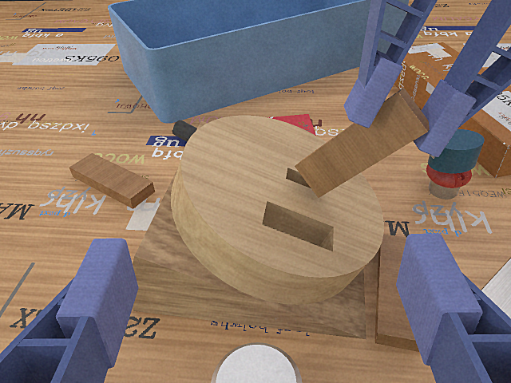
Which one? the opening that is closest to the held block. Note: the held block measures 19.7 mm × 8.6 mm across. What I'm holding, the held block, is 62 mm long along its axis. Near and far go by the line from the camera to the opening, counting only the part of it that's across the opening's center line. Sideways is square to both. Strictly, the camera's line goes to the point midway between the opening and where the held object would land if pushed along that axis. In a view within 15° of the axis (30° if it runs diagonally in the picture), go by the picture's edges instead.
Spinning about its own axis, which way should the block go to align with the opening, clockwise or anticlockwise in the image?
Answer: It should go anticlockwise.

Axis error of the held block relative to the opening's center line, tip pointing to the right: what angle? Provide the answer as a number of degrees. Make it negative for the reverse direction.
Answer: -21

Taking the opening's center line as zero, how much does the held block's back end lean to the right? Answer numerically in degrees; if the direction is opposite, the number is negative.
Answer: +21

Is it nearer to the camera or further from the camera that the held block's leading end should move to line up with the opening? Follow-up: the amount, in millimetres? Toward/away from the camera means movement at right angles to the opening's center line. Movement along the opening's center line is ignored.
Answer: further, 5.3 mm

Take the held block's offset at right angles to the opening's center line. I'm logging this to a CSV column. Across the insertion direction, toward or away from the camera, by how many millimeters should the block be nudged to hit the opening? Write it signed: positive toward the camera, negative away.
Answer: -5.3

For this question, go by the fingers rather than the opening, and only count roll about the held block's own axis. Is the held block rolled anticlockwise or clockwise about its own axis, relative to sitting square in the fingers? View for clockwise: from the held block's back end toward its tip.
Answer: clockwise
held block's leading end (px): (309, 178)
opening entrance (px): (304, 180)
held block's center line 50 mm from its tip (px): (392, 124)
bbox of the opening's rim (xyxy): [285, 167, 323, 193]
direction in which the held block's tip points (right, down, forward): [-0.61, 0.44, 0.66]
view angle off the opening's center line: 53°
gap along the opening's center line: 6.2 mm
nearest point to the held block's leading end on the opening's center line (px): (309, 171)
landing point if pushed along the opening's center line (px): (304, 187)
